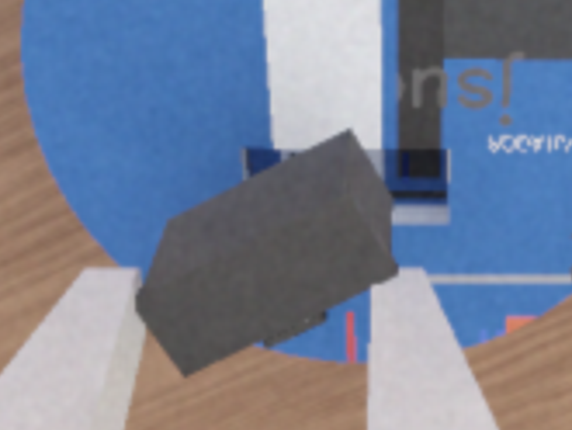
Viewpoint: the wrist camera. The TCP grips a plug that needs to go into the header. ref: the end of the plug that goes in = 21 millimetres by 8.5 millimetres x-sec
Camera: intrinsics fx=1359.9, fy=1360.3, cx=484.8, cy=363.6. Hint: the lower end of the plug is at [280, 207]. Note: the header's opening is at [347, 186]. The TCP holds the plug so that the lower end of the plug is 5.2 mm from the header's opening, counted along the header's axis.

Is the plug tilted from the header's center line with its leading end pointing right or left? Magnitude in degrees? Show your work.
Leading end at [280, 207]
10 mm back along its center line: [271, 251]
If it were straight, that would be at [272, 260]
The difference has a component of 2.6 px left
At about 10.78 px/mm, that's 2.6 / 10.78 = 0.2 mm
Its tail end leans asin(0.2 / 10) = 1° that way, so its leading end points right
Answer: Right, 1 degree
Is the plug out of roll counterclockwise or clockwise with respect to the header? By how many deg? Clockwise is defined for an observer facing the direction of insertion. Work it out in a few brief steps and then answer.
Across its leading end, its midline runs from [191, 252] to [372, 162]
Matched to the header, that would run from [174, 206] to [385, 208]
So it's rolled about 28° counterclockwise
Answer: Counterclockwise, 28 degrees
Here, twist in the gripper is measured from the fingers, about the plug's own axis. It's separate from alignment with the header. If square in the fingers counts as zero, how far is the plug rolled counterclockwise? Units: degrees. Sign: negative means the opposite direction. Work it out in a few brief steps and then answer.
Across its leading end, its midline runs from [191, 252] to [372, 162]
Square in the fingers, that would run from [174, 206] to [385, 208]
So it's rolled about 28° counterclockwise
Answer: 28
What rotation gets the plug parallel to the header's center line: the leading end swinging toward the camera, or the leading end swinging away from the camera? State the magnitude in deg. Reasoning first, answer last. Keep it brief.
Leading end at [280, 207]
10 mm back along its center line: [271, 251]
If it were straight, that would be at [272, 260]
The difference has a component of 8.4 px toward the camera
At about 9.04 px/mm, that's 8.4 / 9.04 = 0.9 mm
Its tail end leans asin(0.9 / 10) = 5° that way, so its leading end points away from the camera
Answer: Toward, 5 degrees
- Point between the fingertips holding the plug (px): [258, 293]
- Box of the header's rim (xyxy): [240, 148, 450, 223]
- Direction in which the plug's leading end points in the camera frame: [-0.04, -0.51, 0.86]
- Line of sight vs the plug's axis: 25 degrees
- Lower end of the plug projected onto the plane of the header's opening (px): [284, 182]
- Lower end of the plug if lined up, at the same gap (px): [345, 212]
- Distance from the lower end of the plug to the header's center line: 6.5 mm
